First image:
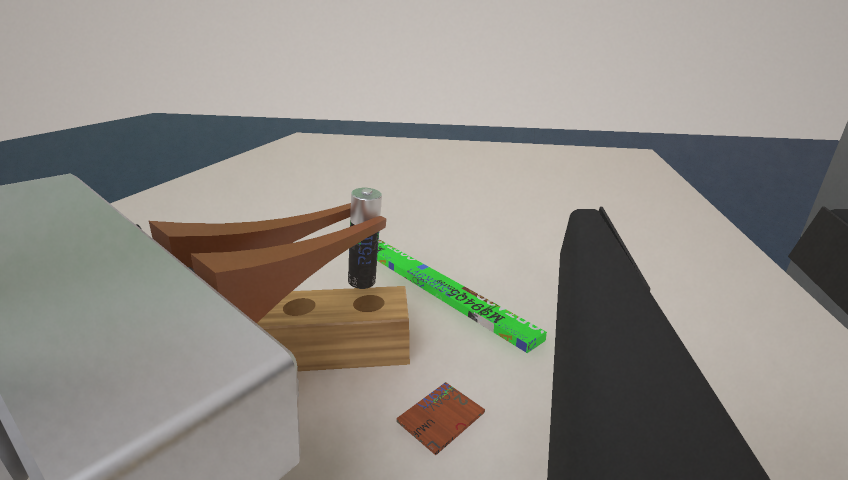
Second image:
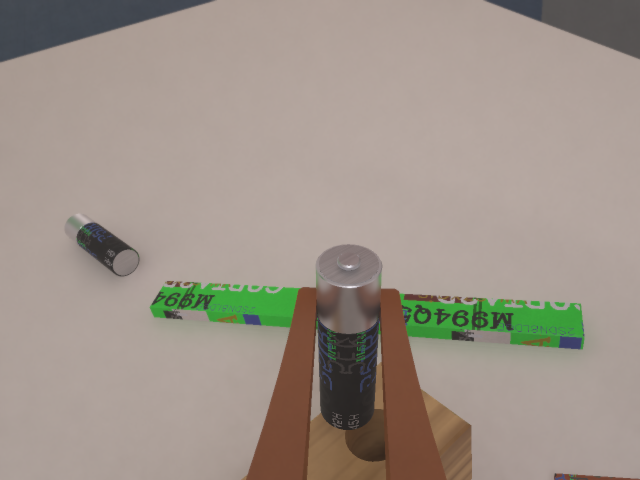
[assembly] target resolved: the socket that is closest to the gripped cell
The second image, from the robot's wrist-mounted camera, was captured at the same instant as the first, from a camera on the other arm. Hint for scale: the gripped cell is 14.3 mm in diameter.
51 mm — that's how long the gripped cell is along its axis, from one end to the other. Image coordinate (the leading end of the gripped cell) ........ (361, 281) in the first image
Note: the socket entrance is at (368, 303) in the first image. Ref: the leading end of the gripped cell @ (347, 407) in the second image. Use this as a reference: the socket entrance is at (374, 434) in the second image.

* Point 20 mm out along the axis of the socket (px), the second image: (366, 388)
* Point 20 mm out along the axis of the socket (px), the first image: (366, 269)
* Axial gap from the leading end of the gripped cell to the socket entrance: 10.1 mm
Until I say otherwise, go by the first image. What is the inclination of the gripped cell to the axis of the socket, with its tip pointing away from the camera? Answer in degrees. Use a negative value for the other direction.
6
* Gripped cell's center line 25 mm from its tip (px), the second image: (347, 343)
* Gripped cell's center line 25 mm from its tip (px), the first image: (364, 239)
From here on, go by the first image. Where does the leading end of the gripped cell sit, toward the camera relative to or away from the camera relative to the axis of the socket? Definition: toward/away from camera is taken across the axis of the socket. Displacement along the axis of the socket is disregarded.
Away
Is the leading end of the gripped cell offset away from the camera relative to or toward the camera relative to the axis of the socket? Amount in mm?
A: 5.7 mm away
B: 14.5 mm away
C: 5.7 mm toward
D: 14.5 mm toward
A
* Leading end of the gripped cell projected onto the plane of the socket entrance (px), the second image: (352, 429)
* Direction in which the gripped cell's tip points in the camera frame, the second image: [0.02, 0.79, 0.62]
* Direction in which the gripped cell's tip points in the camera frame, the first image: [-0.12, 0.86, 0.49]
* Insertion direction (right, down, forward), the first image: [0.00, 0.90, 0.43]
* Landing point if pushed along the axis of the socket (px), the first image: (362, 297)
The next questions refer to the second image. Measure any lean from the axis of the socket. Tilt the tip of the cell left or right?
Right
